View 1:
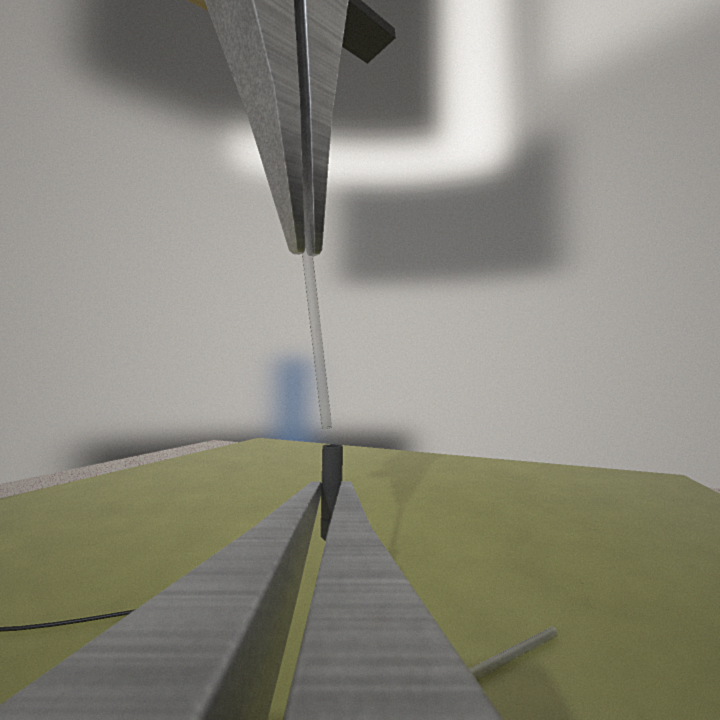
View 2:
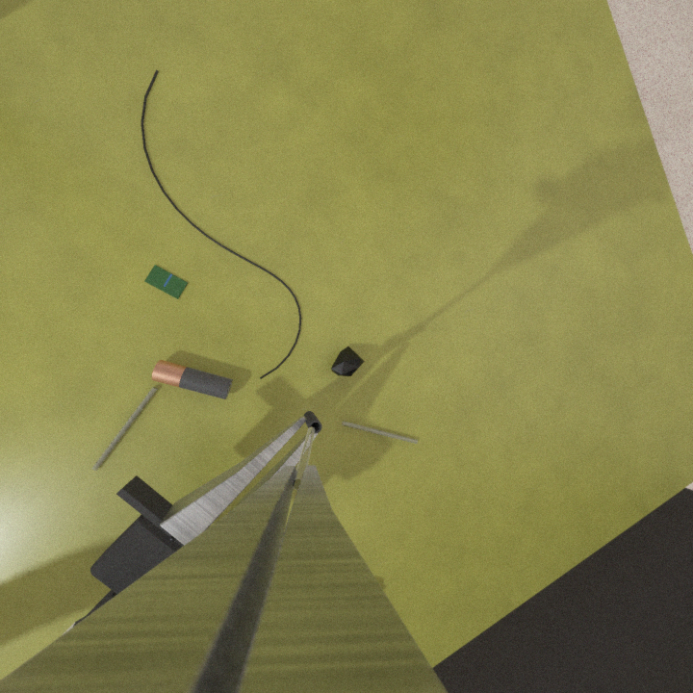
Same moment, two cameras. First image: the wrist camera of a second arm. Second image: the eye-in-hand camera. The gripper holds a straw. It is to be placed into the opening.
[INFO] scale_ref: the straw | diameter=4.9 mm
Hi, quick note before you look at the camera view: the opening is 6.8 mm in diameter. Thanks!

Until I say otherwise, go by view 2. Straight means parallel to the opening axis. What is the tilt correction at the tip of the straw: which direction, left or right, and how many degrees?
Left, 10°

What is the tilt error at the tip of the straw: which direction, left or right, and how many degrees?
Right, 10°

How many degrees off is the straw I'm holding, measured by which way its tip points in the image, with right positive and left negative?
10°

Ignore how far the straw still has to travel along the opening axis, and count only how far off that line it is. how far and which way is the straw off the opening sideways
3.9 mm left

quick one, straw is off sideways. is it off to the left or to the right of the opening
to the left
